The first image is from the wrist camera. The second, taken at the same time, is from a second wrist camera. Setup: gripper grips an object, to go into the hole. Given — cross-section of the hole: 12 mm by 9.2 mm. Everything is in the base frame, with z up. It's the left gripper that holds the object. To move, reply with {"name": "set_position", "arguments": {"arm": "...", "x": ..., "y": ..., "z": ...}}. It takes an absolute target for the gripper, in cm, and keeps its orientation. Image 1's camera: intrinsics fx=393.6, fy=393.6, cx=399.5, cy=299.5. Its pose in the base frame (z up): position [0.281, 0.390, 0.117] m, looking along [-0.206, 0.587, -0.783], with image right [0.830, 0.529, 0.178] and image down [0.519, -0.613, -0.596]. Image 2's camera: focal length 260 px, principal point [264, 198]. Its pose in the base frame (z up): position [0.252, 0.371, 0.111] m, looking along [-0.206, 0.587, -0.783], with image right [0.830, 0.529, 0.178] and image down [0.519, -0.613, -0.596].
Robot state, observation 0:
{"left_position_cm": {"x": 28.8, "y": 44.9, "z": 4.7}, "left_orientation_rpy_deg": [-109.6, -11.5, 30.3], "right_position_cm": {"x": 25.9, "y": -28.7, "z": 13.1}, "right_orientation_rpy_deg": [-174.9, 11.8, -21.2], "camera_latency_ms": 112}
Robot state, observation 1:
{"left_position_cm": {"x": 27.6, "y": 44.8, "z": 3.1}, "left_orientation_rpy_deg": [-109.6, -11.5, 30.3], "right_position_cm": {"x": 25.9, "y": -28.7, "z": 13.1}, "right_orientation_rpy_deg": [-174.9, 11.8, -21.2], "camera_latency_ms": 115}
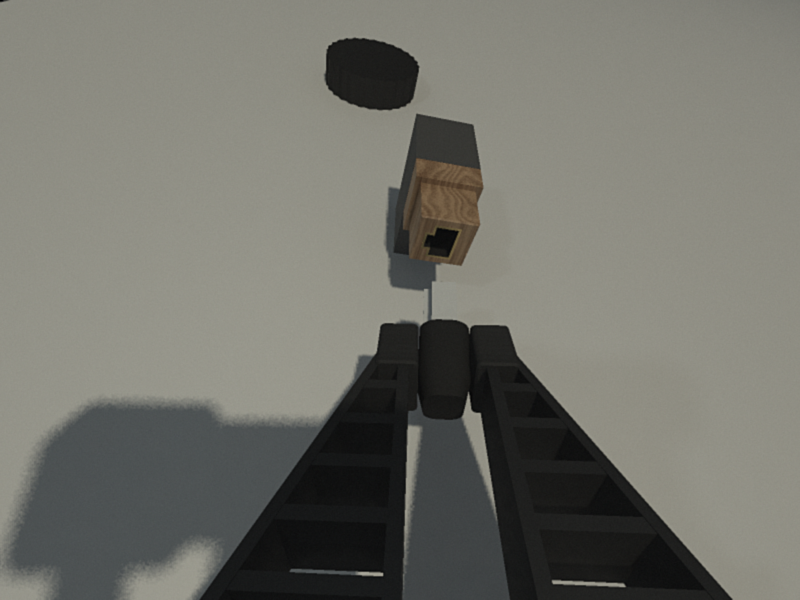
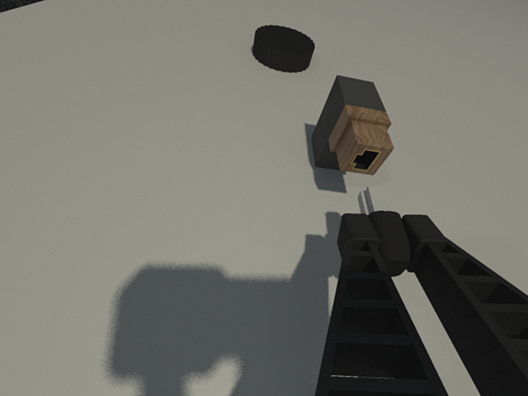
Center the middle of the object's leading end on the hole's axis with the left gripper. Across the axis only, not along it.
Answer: {"name": "set_position", "arguments": {"arm": "left", "x": 27.6, "y": 44.8, "z": 3.4}}
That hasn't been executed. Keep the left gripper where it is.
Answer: {"name": "set_position", "arguments": {"arm": "left", "x": 27.6, "y": 44.8, "z": 3.1}}
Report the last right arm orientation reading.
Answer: [-174.9, 11.8, -21.2]
